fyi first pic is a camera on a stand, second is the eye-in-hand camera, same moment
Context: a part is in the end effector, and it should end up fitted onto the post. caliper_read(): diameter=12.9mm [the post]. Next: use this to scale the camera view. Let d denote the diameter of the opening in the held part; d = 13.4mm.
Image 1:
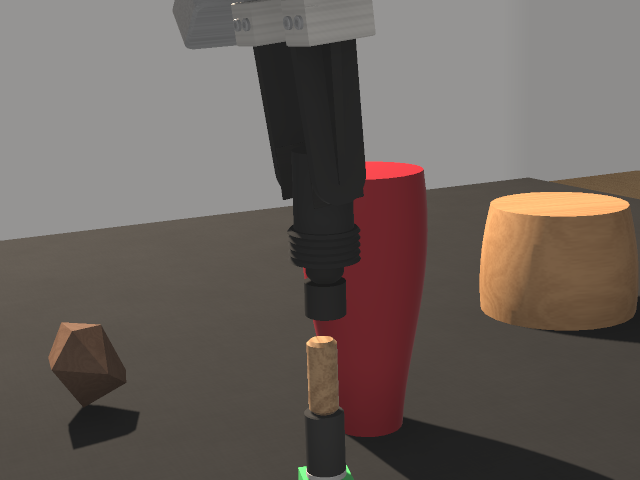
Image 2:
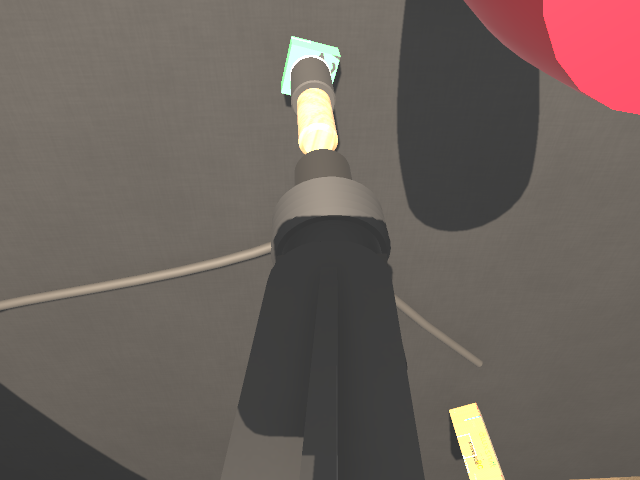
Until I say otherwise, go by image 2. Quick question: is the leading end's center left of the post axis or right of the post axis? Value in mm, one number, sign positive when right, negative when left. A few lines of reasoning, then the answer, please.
Leading end at (322, 172), post at (318, 143)
Gap along the axis ≈ 11.9 mm
Pushed straight on, it lands at (319, 153)
Its miss has a component of 0.1 px right
Scale that way ≈ 3.06 px/mm
Offset = 0.1 / 3.06 = 0.0 mm
Answer: 0.0

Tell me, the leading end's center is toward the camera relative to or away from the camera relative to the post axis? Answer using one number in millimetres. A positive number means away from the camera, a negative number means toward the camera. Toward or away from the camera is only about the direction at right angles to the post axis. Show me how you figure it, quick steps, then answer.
Image 2: leading end at (322, 172), post at (318, 143)
Image 1: leading end at (325, 314), post at (321, 339)
Let g be the gap along the axis, d the offset away from image 2's camera, and s the offset to the right in image 2
s ≈ 0.0 mm
In image 2 it looks 8.9 mm out along the axis: 0.47 g + 0.88 d = 8.9
In image 1 it looks 10.3 mm out along the axis: 0.95 g - 0.26 d + 0.17 s = 10.3
Solving: g = 11.9 mm, d = 3.8 mm
Answer: 3.8
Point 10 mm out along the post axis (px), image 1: (320, 316)
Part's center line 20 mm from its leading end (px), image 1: (324, 267)
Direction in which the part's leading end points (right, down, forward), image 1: [0.02, 0.97, 0.25]
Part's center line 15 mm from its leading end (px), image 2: (325, 202)
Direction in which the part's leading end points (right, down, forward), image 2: [-0.04, -0.67, 0.74]
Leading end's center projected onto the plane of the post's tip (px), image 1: (326, 341)

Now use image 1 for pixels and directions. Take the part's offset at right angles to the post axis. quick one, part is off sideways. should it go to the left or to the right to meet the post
to the left

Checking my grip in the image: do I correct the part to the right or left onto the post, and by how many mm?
Left, 2.1 mm

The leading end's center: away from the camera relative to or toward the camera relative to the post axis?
Toward

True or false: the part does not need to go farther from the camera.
False
